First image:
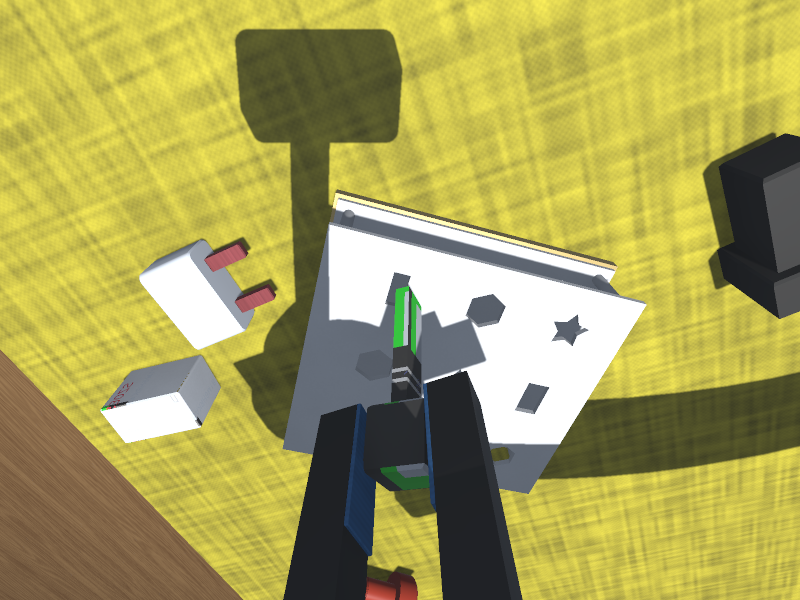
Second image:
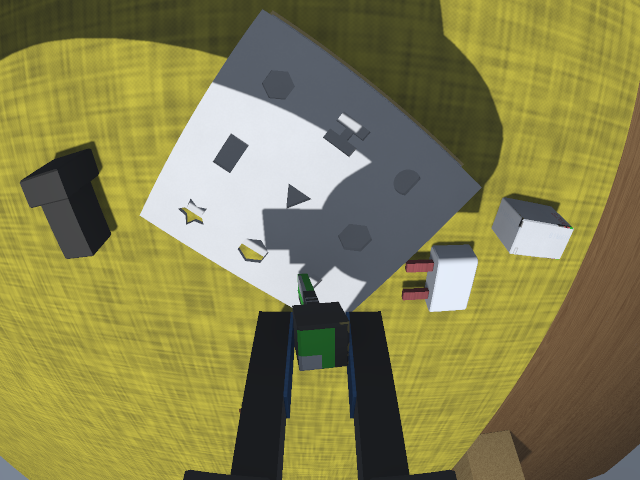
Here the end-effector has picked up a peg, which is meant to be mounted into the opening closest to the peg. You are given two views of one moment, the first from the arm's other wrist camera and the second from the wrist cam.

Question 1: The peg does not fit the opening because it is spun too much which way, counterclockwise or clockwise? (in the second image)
counterclockwise
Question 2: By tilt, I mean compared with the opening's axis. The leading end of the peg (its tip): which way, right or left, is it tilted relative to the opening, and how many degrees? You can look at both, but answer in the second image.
Left, 8°
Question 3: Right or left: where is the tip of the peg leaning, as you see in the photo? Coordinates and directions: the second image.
left
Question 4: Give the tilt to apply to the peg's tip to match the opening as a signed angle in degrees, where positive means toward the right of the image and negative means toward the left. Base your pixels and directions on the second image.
+8°
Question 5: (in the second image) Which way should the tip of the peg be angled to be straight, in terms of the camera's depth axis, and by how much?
Toward the camera, 20°
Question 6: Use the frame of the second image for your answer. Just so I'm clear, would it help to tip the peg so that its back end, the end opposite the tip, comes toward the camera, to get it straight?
No
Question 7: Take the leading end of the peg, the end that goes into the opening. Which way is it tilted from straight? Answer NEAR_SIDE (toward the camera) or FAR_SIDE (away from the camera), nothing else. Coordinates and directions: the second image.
FAR_SIDE
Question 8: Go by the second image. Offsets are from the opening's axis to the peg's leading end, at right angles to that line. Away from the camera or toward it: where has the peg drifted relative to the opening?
Toward it
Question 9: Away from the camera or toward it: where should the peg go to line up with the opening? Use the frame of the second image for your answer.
Away from it
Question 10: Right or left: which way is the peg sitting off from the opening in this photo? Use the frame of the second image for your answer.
left
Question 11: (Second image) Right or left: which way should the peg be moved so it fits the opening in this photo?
right
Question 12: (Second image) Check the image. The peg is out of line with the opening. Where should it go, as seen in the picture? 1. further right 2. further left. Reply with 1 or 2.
1
